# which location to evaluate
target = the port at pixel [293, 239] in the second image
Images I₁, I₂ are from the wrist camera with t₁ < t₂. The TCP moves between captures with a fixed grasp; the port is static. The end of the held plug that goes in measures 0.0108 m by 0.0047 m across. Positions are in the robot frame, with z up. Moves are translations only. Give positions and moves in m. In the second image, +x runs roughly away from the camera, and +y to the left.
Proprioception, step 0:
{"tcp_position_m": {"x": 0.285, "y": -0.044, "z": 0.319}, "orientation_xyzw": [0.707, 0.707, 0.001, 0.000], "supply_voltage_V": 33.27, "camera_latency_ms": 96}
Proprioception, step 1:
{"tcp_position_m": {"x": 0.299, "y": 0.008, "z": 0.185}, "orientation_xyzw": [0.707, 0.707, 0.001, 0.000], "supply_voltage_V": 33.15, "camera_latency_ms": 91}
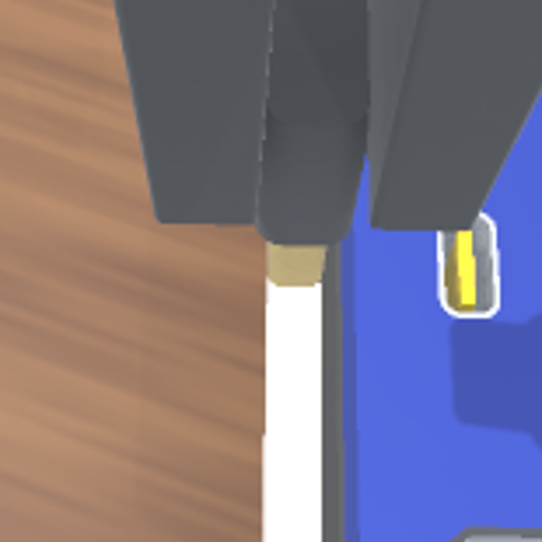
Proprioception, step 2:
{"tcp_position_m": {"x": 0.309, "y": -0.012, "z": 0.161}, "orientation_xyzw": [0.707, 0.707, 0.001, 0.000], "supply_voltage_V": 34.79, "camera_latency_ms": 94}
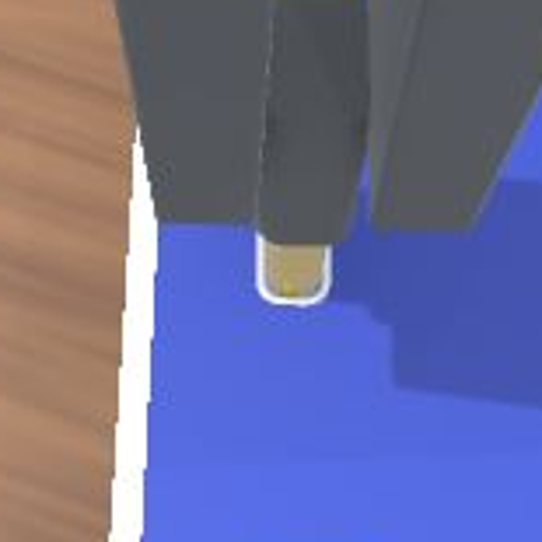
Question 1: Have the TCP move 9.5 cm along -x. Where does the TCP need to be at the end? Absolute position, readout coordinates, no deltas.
{"x": 0.214, "y": -0.012, "z": 0.161}
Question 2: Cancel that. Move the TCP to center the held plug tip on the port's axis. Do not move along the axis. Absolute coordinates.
{"x": 0.309, "y": -0.012, "z": 0.161}
